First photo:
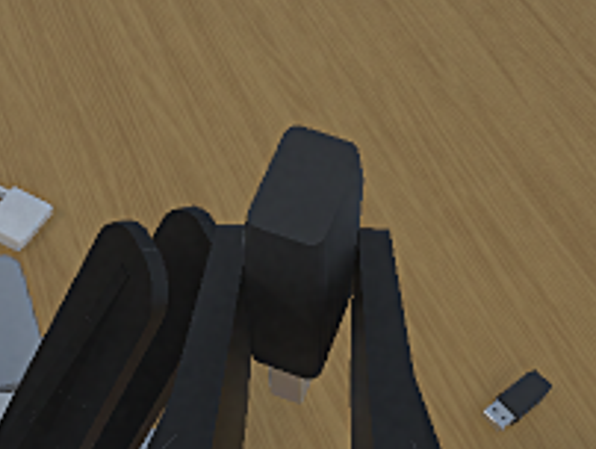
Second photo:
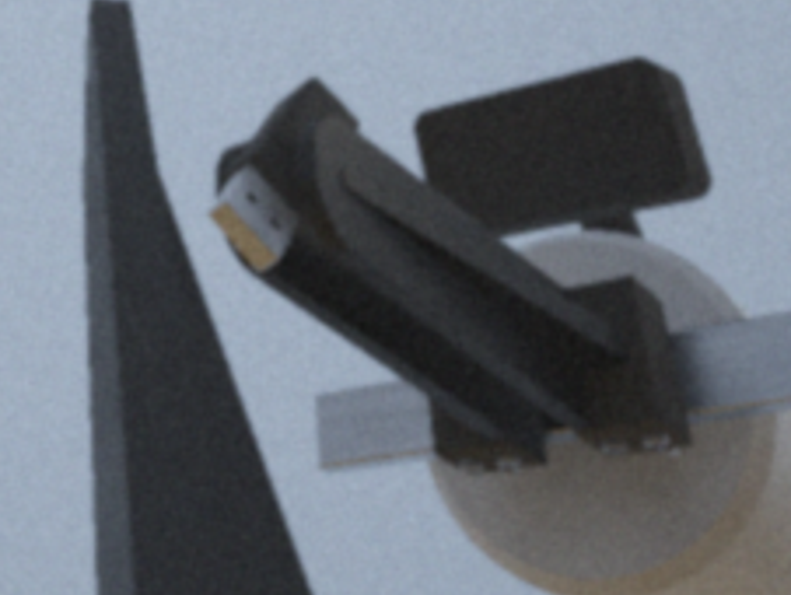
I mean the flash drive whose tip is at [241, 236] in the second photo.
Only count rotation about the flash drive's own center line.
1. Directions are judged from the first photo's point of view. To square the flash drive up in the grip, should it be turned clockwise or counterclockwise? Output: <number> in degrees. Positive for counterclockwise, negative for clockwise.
19.1

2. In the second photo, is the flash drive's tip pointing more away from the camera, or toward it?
toward

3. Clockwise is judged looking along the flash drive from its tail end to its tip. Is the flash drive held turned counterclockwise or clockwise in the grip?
clockwise
